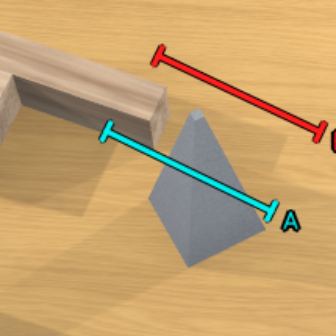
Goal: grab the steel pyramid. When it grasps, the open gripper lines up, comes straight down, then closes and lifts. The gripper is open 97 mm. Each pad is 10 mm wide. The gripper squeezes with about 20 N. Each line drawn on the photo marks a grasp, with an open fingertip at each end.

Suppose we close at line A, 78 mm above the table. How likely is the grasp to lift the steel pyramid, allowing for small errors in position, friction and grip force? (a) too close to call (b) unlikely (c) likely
b
